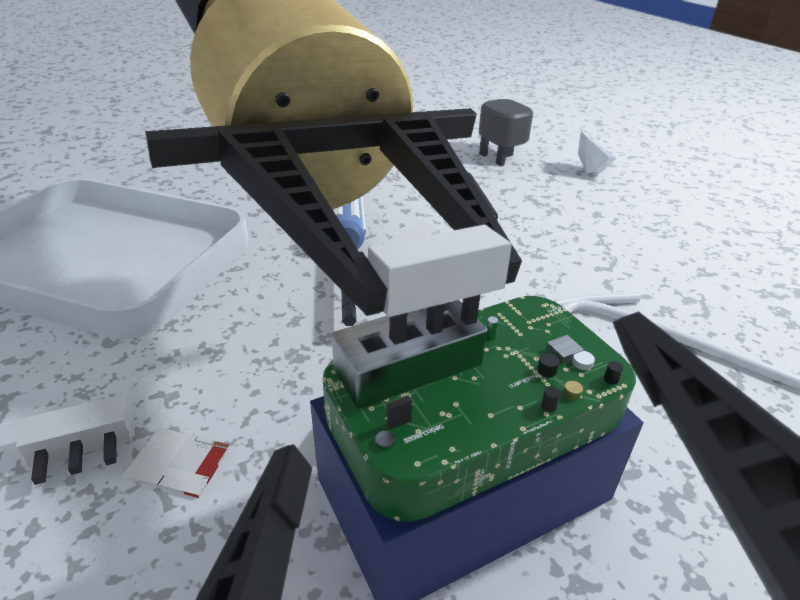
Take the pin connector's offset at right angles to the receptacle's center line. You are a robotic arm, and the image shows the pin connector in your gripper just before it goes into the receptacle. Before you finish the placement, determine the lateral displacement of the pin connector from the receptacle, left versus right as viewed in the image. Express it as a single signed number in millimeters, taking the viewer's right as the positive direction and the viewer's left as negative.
+7 mm
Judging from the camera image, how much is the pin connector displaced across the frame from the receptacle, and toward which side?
7 mm toward the right
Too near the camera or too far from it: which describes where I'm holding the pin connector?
Too near the camera.
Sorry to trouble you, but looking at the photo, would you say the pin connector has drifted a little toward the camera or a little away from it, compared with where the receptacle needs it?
toward
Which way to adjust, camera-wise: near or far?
Far.
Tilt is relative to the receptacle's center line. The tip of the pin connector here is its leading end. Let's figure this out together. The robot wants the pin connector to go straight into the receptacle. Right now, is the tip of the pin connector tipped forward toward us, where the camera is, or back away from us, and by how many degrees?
Forward toward us, 5 degrees.
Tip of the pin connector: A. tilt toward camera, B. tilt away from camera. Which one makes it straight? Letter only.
B
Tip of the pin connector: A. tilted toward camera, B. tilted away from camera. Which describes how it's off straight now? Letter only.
A
